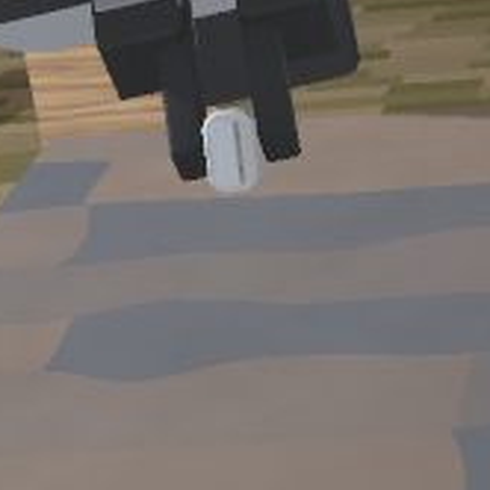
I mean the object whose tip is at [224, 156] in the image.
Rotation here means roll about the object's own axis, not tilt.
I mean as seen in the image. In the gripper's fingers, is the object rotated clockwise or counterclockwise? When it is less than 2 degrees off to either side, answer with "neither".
clockwise

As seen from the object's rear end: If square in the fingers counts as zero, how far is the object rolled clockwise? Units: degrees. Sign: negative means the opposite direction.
-6

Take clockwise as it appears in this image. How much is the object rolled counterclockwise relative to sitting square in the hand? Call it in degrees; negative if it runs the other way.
-6

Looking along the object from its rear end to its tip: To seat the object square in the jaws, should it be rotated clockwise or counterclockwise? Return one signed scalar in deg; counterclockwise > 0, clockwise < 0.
-6
